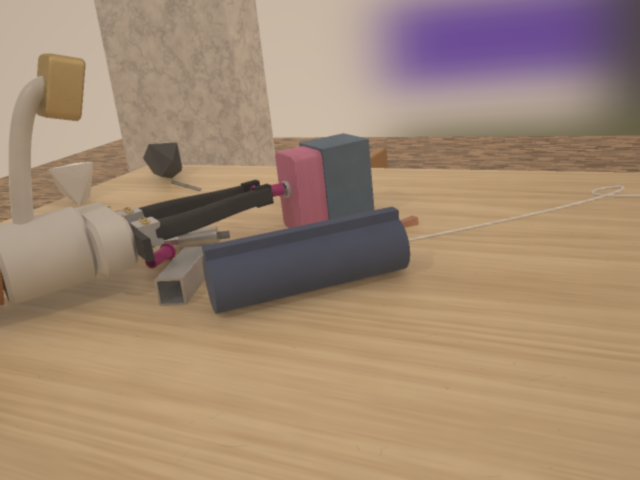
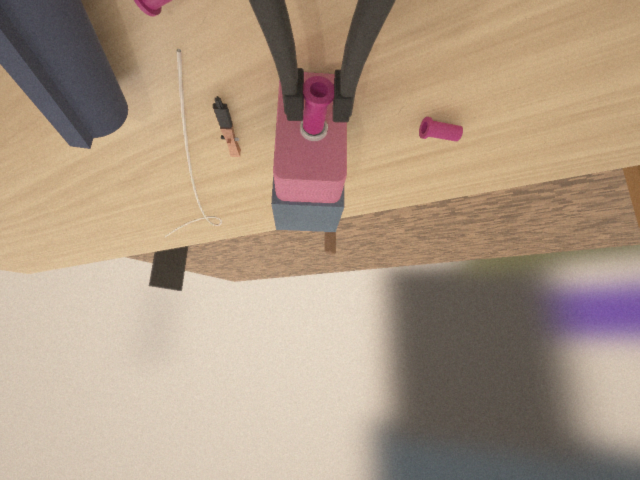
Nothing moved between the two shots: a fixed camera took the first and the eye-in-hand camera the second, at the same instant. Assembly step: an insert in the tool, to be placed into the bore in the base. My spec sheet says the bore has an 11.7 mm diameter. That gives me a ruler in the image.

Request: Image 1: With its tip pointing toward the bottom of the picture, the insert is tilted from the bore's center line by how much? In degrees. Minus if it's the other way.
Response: 2.3

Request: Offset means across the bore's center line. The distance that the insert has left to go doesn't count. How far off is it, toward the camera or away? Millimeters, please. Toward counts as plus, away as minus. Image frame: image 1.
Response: +0.9 mm

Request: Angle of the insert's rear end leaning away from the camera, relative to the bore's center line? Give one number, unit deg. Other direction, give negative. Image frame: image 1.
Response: 2.4
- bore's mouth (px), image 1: [284, 189]
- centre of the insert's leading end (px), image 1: [281, 188]
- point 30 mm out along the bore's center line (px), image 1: [251, 197]
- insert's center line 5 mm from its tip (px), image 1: [276, 190]
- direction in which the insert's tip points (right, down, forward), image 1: [0.89, -0.21, 0.40]
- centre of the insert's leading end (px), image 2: [313, 125]
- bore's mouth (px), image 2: [314, 125]
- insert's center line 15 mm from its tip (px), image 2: [316, 105]
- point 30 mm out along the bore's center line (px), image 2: [317, 81]
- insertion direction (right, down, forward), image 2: [-0.07, 0.29, 0.95]
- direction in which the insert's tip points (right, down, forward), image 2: [-0.12, 0.26, 0.96]
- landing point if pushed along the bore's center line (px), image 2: [312, 128]
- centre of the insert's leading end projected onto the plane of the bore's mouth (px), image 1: [284, 188]
